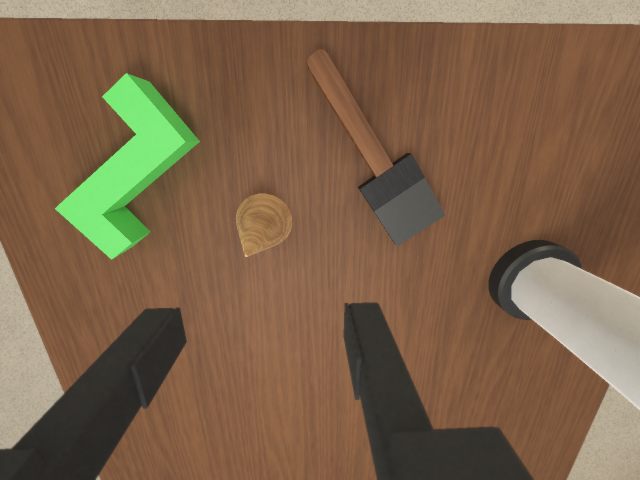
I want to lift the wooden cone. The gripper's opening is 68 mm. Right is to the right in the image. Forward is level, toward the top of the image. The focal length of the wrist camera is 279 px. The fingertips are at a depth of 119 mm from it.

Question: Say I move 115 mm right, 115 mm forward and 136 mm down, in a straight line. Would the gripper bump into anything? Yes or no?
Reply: No
